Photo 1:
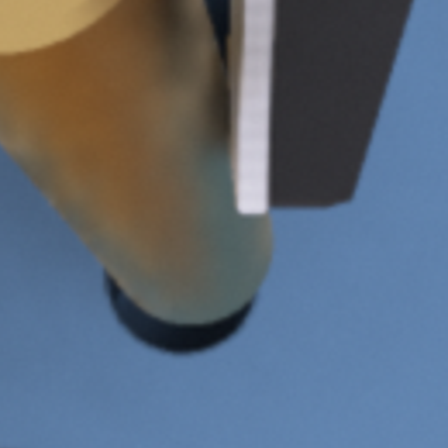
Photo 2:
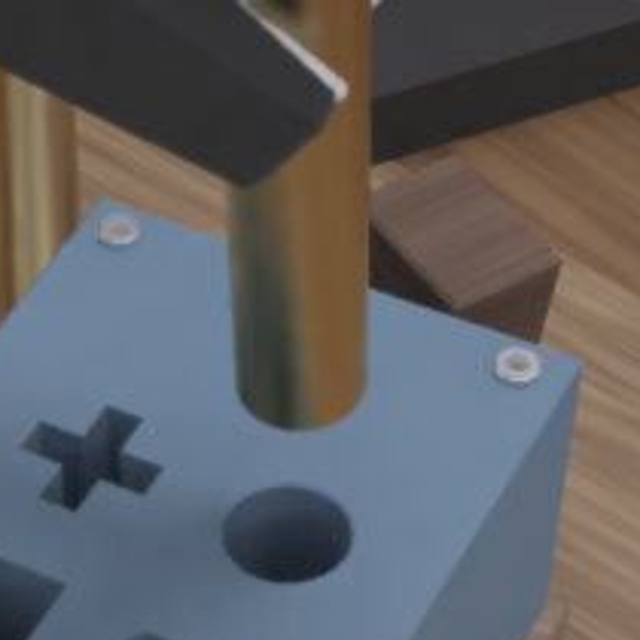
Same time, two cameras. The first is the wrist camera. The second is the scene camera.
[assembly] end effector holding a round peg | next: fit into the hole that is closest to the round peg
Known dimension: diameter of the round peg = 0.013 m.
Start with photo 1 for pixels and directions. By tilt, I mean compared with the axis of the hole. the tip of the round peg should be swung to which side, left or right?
left
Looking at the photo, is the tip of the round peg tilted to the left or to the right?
To the right.
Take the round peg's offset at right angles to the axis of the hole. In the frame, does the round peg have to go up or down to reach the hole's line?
It has to go up in the frame.
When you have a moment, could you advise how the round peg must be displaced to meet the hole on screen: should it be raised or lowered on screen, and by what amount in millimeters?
Raised, 0.9 mm
